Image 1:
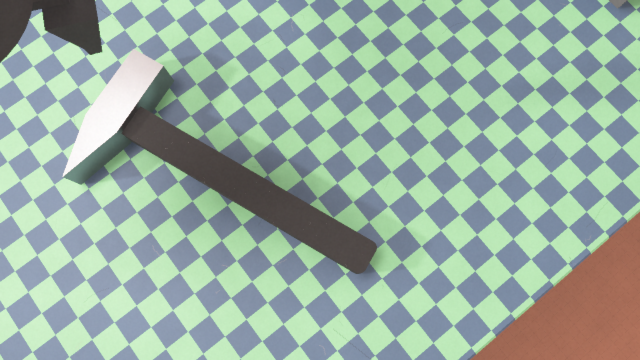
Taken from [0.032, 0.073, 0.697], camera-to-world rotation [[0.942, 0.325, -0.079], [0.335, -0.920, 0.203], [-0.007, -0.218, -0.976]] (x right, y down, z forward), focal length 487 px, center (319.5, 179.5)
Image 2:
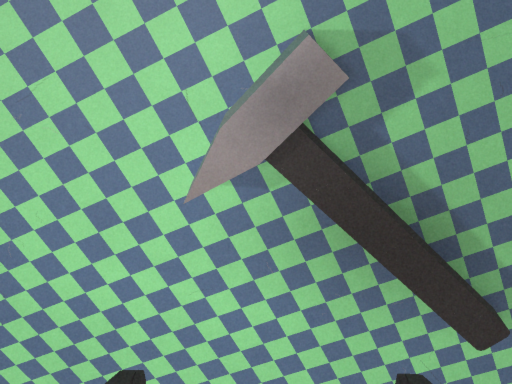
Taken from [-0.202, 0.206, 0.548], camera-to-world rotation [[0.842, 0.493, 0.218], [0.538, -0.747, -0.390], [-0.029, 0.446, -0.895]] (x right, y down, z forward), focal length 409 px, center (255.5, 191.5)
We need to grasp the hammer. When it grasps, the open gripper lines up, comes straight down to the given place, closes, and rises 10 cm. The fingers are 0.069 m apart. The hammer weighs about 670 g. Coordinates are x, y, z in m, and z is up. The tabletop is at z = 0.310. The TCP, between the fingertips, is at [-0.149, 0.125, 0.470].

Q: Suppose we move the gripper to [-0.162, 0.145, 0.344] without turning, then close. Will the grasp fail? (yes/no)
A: yes

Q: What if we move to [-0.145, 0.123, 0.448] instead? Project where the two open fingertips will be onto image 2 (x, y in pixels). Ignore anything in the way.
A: [172, 326] and [382, 328]
